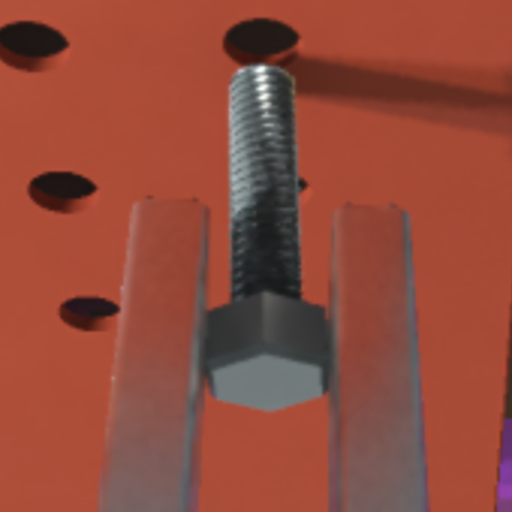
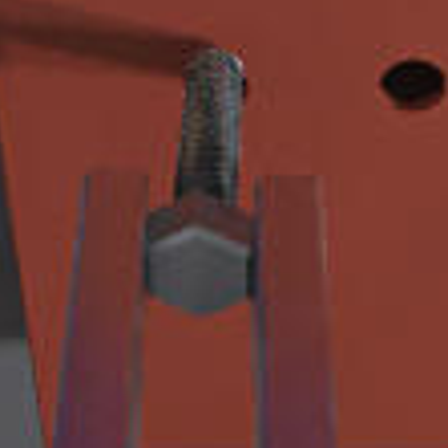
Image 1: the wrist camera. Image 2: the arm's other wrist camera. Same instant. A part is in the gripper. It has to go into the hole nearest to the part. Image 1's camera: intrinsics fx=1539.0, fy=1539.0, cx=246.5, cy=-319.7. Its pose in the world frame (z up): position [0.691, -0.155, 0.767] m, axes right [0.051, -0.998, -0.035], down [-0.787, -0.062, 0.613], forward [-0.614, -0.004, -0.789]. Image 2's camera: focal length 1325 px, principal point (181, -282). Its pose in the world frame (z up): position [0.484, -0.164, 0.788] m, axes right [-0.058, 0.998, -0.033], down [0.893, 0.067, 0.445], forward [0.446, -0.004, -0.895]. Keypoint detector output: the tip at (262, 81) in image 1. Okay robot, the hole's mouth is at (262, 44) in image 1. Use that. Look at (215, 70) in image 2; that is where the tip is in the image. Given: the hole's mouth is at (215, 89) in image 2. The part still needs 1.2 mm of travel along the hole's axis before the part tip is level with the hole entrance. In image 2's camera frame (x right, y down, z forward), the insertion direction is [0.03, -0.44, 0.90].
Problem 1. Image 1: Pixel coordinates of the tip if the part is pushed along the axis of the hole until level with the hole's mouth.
(262, 70)

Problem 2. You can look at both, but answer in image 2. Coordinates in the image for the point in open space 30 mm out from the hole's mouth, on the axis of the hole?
(211, 332)

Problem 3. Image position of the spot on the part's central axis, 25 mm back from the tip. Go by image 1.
(267, 353)

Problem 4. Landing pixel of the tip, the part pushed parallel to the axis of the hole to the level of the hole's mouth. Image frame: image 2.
(215, 62)

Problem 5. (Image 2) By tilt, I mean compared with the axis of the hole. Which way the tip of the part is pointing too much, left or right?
It points too much to the right.

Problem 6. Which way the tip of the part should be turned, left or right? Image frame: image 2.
It should be turned to the left.

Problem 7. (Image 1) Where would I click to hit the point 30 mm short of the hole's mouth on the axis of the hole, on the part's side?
(251, 369)

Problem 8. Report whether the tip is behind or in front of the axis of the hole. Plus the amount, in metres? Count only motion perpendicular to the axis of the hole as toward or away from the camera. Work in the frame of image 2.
in front, 0.0037 m

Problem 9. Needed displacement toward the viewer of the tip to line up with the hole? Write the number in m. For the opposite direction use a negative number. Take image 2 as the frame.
-0.0037

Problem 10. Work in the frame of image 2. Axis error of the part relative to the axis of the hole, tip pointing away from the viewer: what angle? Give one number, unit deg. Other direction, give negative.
2

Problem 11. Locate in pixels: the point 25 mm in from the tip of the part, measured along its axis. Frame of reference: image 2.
(200, 256)

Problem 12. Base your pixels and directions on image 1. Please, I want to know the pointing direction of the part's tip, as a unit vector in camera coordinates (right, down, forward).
[-0.01, -0.64, 0.76]
